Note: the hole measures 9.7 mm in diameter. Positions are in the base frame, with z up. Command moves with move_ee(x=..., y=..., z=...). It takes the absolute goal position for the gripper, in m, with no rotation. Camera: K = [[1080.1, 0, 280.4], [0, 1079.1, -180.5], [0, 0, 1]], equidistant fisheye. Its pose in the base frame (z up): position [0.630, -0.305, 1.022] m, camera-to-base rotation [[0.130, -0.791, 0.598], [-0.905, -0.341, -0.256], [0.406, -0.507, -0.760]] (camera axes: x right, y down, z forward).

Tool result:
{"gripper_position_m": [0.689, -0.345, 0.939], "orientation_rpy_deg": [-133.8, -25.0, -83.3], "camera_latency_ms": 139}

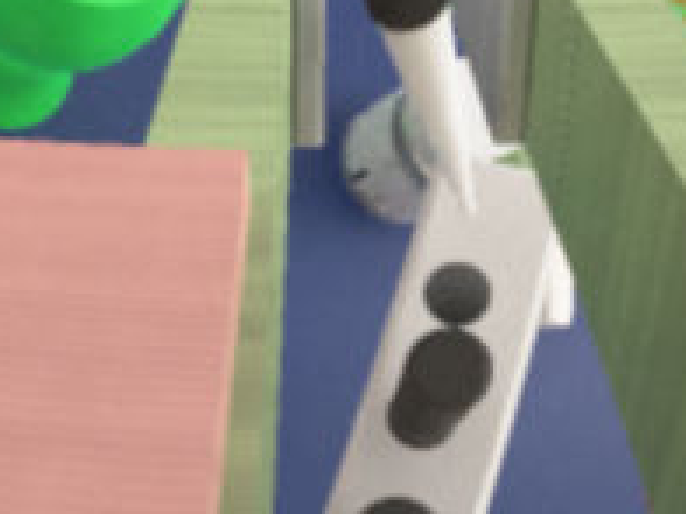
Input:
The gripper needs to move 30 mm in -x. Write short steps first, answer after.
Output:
Now at [0.689, -0.345, 0.939]
Move by [-0.030, 0.000, 0.000]
x: 0.689 - 0.030 = 0.659
y: -0.345 + 0.000 = -0.345
z: 0.939 + 0.000 = 0.939
=> move_ee(x=0.659, y=-0.345, z=0.939)
